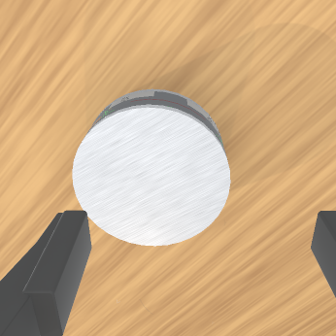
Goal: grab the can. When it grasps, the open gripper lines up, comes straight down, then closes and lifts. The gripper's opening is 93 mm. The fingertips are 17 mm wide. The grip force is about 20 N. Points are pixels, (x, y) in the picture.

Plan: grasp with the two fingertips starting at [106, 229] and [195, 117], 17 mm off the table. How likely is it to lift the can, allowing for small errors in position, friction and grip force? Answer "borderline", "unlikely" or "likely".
unlikely
